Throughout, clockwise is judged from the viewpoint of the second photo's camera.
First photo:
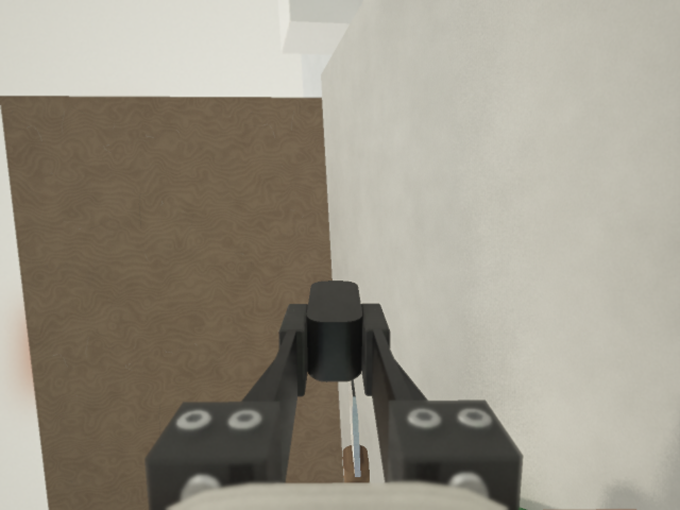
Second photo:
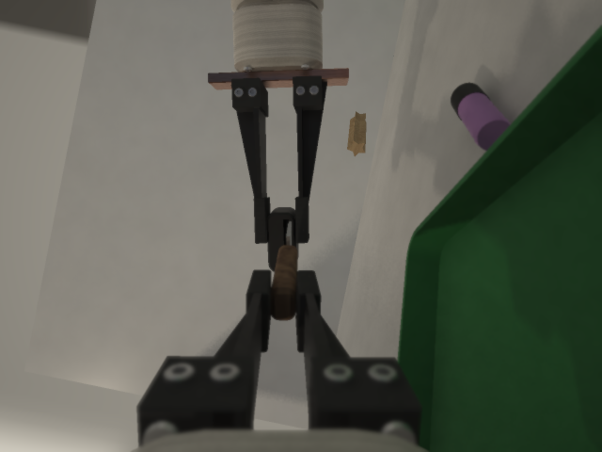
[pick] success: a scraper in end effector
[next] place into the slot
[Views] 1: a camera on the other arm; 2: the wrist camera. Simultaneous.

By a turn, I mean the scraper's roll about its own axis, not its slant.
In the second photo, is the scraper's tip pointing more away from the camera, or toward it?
Away

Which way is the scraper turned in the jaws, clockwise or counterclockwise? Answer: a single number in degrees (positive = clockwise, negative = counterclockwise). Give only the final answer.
-1
